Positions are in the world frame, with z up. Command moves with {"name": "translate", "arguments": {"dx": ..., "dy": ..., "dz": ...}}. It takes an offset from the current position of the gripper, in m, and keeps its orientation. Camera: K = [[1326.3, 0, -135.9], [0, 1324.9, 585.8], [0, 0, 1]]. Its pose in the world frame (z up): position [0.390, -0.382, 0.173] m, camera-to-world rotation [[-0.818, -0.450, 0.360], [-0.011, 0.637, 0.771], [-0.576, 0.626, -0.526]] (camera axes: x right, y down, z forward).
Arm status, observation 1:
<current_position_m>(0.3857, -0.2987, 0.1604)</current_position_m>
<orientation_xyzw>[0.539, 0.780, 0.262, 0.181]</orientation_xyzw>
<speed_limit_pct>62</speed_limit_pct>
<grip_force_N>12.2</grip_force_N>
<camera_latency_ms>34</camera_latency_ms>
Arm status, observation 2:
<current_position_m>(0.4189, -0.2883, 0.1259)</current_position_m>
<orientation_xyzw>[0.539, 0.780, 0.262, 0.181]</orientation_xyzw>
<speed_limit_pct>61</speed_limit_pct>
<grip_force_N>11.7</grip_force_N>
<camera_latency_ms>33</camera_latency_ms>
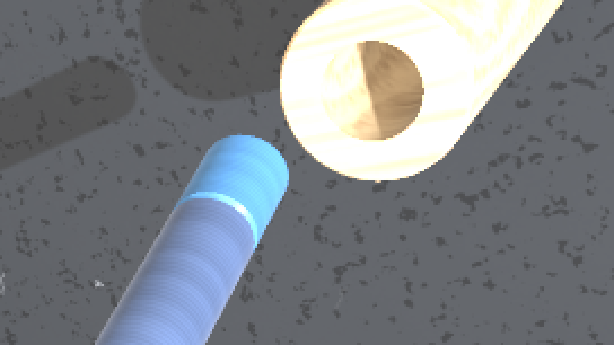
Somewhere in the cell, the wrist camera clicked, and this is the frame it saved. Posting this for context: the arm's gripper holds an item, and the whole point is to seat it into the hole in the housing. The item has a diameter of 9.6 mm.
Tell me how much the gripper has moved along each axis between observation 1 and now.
(0.0332, 0.0104, -0.0345)
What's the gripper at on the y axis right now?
-0.2883
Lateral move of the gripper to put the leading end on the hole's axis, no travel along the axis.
{"name": "translate", "arguments": {"dx": -0.0096, "dy": -0.0108, "dz": 0.0000}}
